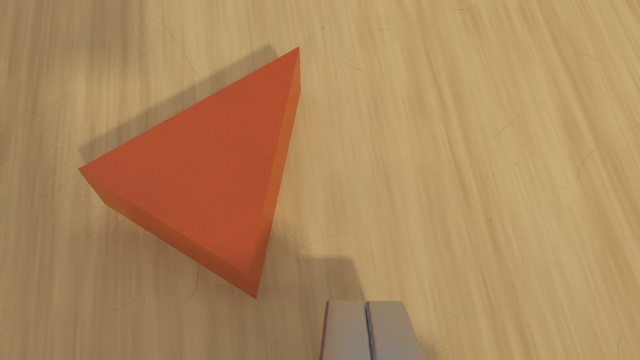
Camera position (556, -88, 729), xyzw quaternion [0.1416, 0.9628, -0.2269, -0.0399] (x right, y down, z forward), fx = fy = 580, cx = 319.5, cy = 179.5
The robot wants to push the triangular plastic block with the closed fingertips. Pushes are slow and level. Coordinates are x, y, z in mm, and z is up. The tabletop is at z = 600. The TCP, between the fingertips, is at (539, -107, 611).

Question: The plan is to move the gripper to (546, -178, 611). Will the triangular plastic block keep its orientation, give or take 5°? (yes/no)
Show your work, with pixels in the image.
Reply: The push goes from (363, 342) to (247, 73).
In the image, it goes mostly up.
The center of mass is at (217, 174).
The push's line passes right of the center of mass.
Pushing up, right of the center of mass, turns it counterclockwise.
Answer: no
